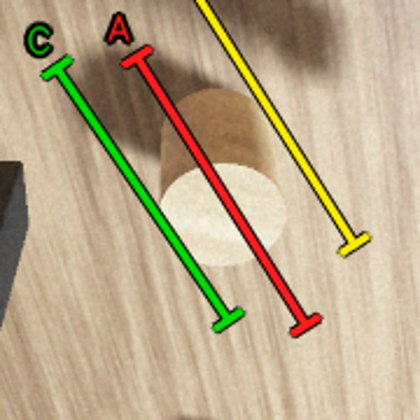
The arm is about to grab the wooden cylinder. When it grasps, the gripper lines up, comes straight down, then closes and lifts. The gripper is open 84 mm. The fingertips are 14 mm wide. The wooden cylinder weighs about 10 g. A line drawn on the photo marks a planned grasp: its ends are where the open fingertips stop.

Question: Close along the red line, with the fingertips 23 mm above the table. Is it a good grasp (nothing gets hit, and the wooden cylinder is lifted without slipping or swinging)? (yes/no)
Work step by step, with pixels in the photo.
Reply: Open fingertips: [136, 56] and [305, 325]
Way in: clear.
The fingers overlap it by 6 mm from their tips.
Width at the pads: 26 mm
Once gripped, the pads press on it head-on.
Weight: about 10 g
Center of mass: [219, 172], 1 mm horizontally from the middle of where it's gripped
The pads can hold that.
Answer: yes
